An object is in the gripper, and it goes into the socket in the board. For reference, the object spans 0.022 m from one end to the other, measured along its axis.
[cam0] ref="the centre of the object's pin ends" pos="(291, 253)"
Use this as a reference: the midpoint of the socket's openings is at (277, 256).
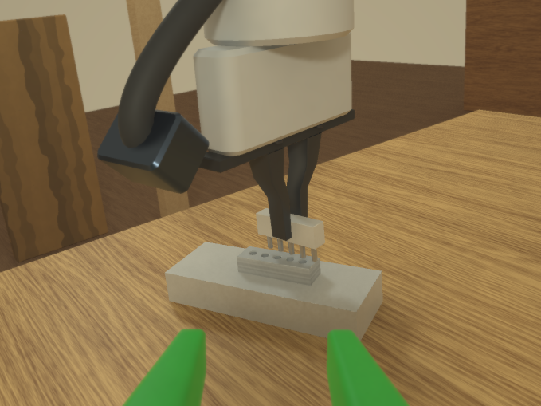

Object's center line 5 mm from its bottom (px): (291, 245)
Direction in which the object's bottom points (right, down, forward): [0.10, 0.95, 0.29]
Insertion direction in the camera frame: [0.09, 0.95, 0.31]
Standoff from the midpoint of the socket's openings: 3.7 mm
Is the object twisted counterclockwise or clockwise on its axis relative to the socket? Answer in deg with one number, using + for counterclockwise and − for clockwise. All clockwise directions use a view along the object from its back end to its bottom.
-13
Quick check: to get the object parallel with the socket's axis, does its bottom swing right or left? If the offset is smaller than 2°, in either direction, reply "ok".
ok
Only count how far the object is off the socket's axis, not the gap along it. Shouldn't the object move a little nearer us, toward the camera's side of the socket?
No
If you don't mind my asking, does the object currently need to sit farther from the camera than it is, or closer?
farther
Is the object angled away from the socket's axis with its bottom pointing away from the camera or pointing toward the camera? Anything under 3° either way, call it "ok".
ok
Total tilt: 1°
